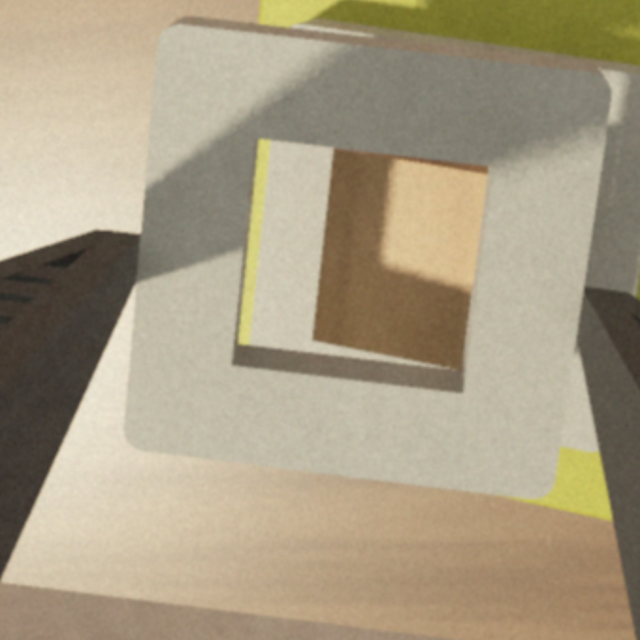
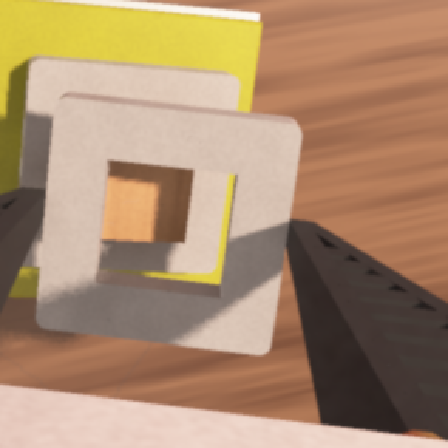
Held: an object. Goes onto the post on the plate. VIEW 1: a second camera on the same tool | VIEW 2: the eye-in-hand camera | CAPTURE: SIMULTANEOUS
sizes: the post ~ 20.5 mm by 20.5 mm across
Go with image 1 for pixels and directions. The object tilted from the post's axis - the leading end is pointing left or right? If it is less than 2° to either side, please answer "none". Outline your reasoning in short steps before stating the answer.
Leading end at (362, 249)
10 mm back along its center line: (359, 278)
If it were straight, that would be at (333, 274)
The difference has a component of 24.7 px right
At about 10.68 px/mm, that's 24.7 / 10.68 = 2.3 mm
Its tail end leans asin(2.3 / 10) = 13° that way, so its leading end points left
=> Left

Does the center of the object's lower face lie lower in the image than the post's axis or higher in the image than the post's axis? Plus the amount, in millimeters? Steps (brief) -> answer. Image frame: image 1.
Leading end at (362, 249), post at (419, 263)
Gap along the axis ≈ 8.9 mm
Pushed straight on, it lands at (385, 228)
Its miss has a component of 32.6 px up in the image
Scale that way ≈ 9.63 px/mm
Offset = 32.6 / 9.63 = 3.4 mm
=> Higher, 3.4 mm
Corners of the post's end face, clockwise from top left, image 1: (333, 148), (533, 182), (505, 379), (311, 340)
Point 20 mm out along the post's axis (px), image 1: (367, 316)
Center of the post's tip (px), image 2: (137, 187)
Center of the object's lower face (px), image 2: (166, 218)
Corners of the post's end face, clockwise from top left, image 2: (87, 129), (198, 136), (185, 243), (77, 238)
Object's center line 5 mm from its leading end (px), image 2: (165, 226)
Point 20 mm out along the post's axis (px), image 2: (158, 220)
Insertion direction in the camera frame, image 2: [-0.18, -0.23, 0.96]
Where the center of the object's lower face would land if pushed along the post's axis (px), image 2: (156, 204)

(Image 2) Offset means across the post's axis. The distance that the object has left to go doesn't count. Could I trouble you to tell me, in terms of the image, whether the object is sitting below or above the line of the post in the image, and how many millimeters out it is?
Below, 3.4 mm
